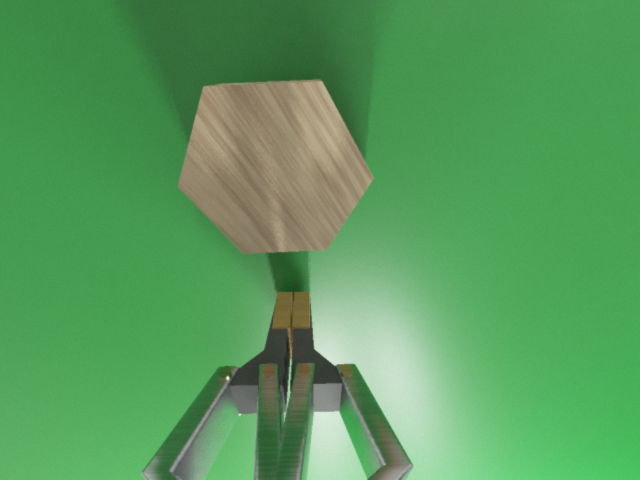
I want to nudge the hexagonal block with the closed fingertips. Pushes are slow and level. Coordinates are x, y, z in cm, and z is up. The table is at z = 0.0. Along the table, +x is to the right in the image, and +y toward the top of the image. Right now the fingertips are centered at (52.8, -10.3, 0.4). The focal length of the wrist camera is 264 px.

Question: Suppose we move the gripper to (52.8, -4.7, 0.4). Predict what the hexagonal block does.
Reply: It slides along with almost no turn.

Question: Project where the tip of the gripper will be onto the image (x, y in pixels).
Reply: (285, 208)

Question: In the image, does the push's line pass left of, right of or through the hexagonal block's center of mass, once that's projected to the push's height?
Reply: Through it

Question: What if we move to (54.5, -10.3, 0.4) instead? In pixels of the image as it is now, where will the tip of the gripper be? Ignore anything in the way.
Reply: (327, 307)

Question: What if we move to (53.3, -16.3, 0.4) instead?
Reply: (306, 375)

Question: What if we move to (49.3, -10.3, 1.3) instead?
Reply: (219, 323)
